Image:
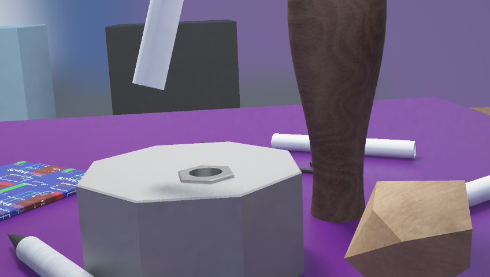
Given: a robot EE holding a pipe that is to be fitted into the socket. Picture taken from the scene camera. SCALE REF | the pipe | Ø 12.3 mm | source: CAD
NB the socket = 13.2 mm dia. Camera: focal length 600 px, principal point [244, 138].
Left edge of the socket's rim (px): [188, 173]
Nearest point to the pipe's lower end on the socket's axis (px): [200, 85]
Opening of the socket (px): [205, 172]
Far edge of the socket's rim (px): [204, 167]
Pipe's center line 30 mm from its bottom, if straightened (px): [142, 7]
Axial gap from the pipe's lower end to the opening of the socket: 34.3 mm
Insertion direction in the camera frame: [0.04, 0.98, 0.21]
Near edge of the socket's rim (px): [206, 176]
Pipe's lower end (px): [148, 86]
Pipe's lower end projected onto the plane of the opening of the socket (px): [154, 171]
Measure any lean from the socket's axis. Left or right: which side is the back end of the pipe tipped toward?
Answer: Right
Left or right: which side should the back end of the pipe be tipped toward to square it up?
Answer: Left
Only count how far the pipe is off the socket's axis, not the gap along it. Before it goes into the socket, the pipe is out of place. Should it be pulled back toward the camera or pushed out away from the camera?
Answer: Pulled back
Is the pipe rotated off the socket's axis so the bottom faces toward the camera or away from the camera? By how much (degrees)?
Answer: Toward, 9°
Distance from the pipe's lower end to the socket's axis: 20.8 mm
